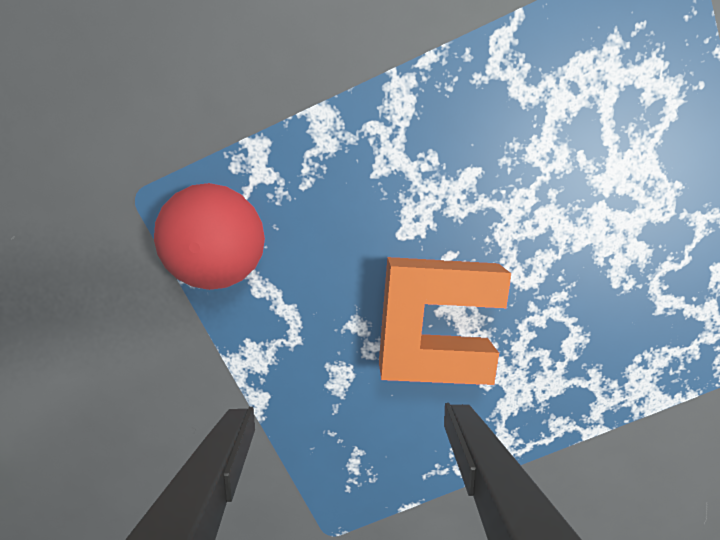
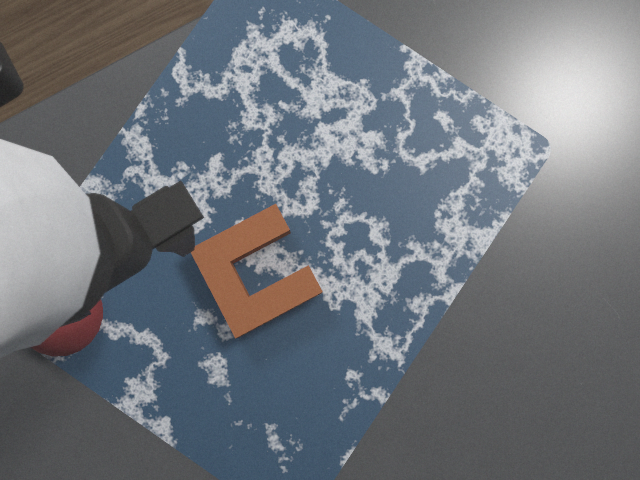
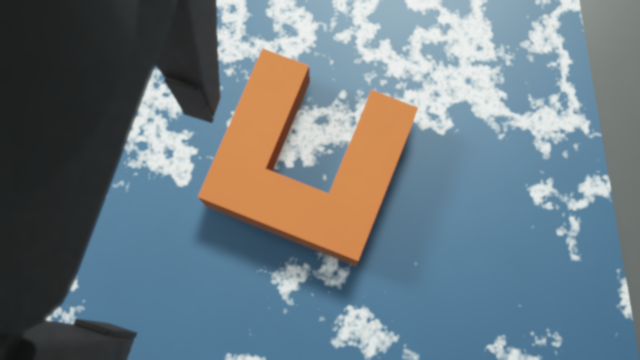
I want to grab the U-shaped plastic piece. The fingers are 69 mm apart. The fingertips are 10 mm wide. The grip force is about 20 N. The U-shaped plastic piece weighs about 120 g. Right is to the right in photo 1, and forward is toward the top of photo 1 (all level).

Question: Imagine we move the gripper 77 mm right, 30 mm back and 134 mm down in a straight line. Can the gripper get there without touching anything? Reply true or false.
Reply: true
